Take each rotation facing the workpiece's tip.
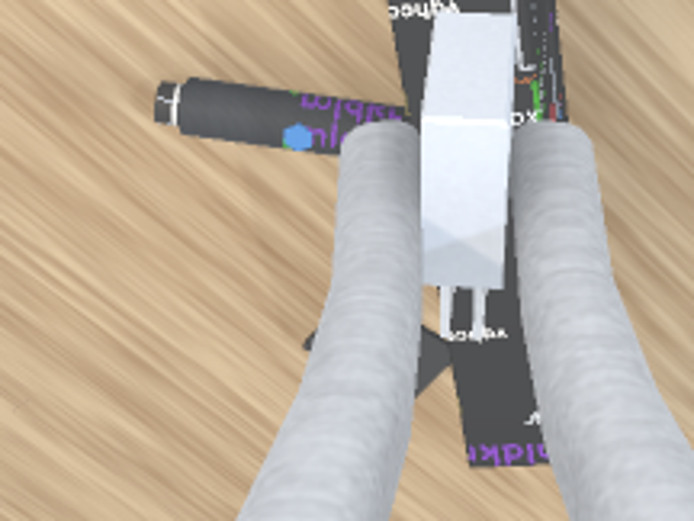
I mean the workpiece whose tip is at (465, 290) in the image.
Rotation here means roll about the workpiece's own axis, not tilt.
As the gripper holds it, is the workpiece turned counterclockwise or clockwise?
counterclockwise
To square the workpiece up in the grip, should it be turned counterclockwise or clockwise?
clockwise
